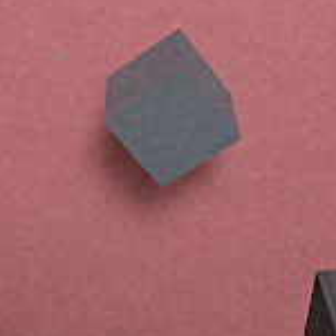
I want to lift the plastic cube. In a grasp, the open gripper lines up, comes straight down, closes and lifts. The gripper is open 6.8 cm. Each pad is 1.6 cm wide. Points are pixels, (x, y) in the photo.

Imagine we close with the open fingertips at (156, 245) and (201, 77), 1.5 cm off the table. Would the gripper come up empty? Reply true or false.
true
